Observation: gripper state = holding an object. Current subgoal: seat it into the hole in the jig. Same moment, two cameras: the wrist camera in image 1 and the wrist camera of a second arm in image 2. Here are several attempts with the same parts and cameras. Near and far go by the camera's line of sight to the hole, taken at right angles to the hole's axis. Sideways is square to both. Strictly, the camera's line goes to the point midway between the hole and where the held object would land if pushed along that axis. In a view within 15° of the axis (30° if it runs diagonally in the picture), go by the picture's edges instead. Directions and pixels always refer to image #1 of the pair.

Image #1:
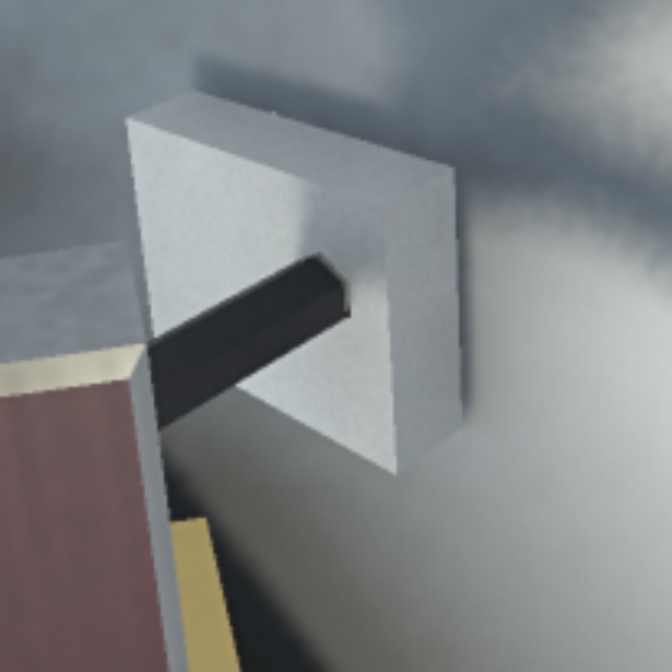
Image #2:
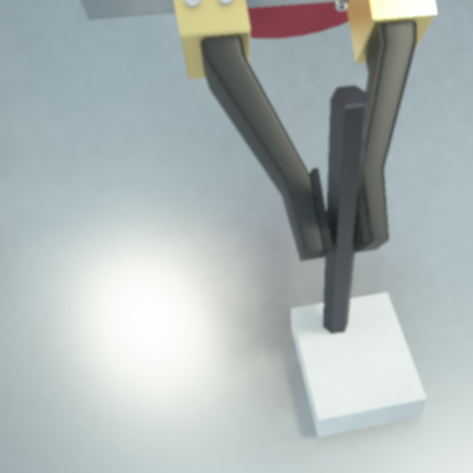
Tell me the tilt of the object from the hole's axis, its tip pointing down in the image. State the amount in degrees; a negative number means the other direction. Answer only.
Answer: 0
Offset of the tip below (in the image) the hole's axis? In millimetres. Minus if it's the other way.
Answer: 0
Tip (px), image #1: [321, 288]

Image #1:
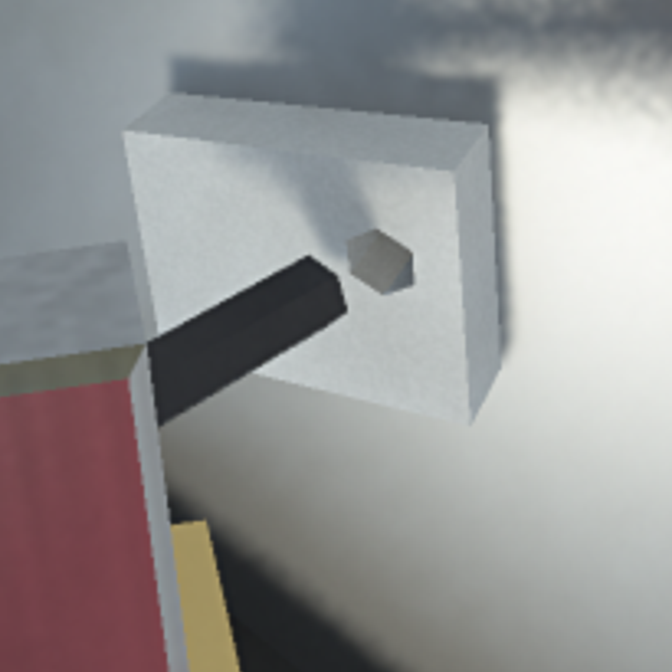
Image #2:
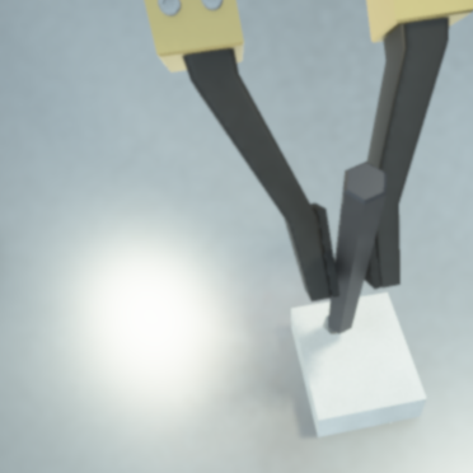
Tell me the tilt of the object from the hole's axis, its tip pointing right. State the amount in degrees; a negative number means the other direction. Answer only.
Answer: 17
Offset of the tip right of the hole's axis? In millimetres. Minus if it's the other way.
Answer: -3
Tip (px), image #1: [321, 288]

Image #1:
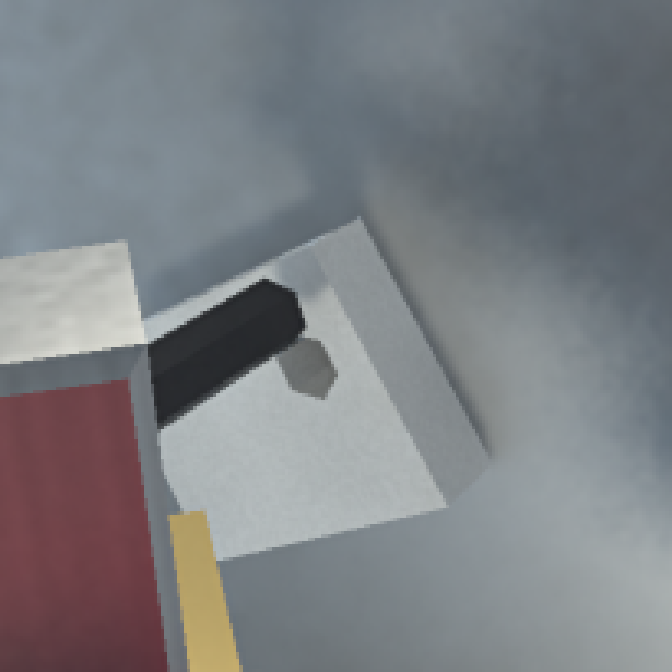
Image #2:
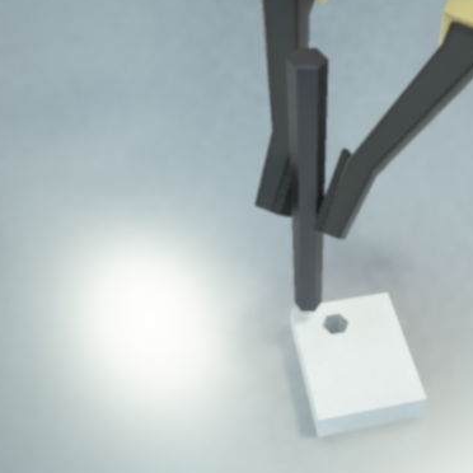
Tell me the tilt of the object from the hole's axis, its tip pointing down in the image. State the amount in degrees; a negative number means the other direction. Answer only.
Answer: 0
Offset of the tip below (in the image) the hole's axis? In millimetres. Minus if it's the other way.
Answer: -7
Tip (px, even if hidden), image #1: [278, 311]
